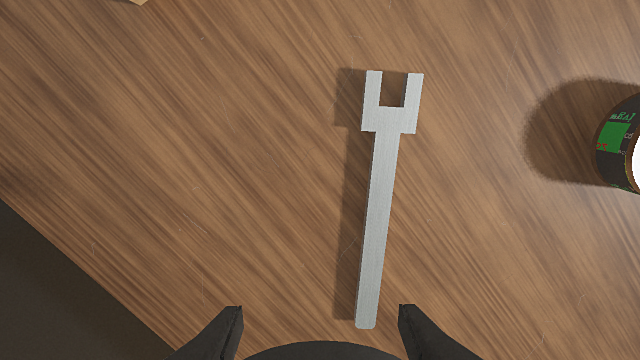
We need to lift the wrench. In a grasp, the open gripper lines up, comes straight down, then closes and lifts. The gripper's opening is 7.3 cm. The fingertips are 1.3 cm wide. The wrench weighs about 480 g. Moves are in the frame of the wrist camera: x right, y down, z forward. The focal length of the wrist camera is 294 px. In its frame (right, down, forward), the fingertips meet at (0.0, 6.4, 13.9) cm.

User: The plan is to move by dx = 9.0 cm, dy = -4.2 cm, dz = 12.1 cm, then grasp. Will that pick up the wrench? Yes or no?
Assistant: No
